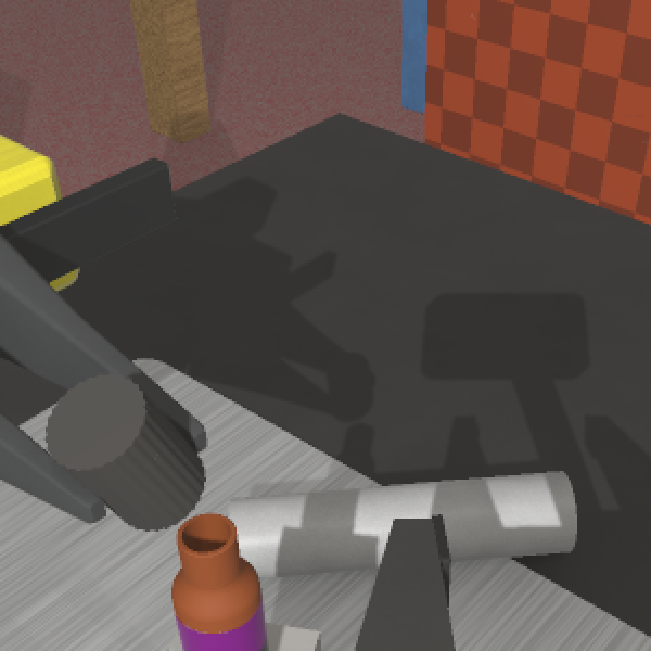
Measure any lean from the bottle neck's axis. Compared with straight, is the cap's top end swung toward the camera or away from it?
The top end is swung toward the camera.

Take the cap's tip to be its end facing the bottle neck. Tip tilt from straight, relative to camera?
15° away from the camera.

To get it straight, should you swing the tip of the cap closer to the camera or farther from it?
closer

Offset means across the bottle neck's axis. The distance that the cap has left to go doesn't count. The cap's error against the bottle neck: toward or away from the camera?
Toward

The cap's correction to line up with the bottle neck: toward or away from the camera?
Away

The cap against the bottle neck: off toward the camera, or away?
toward the camera

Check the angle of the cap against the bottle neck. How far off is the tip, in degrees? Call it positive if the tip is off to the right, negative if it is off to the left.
+19°

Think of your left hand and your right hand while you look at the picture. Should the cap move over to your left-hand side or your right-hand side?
It should move over to the right-hand side.

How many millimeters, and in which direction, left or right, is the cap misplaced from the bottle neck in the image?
6.3 mm, left

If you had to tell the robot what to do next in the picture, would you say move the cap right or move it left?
I'd say move it right.
